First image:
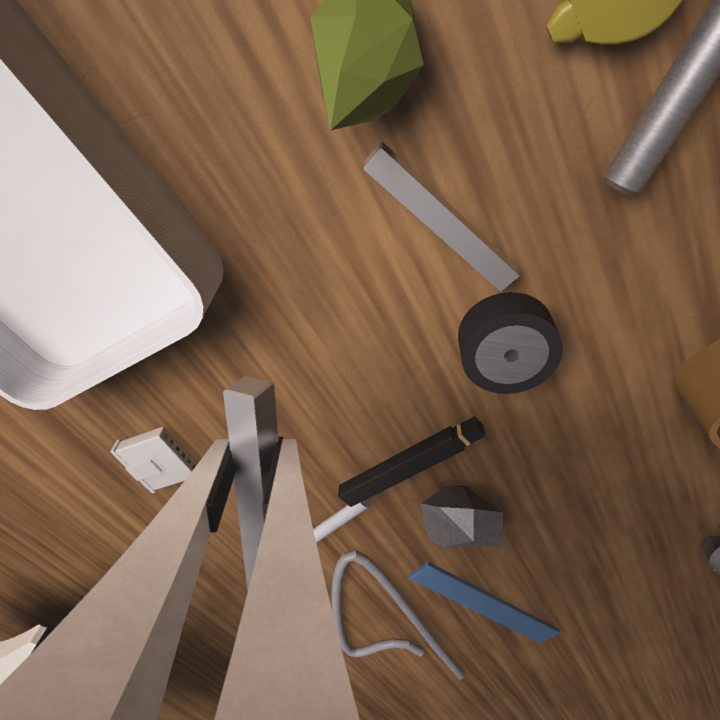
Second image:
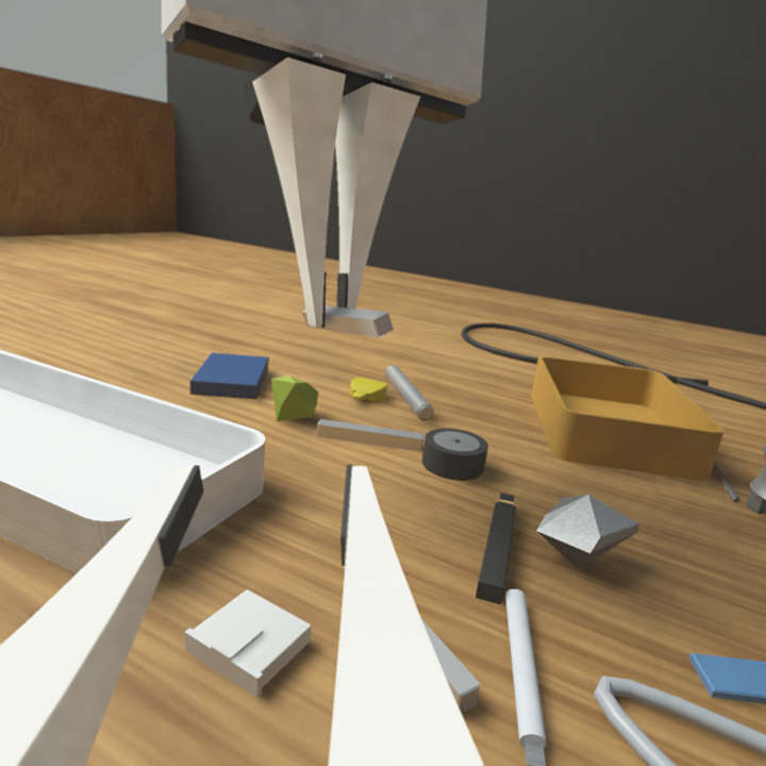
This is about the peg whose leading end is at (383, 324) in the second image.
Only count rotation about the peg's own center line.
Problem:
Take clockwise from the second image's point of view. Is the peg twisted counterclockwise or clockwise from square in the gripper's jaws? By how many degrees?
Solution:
counterclockwise, 25°
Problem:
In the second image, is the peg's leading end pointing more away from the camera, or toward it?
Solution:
toward
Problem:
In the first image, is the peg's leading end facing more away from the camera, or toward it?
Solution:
away
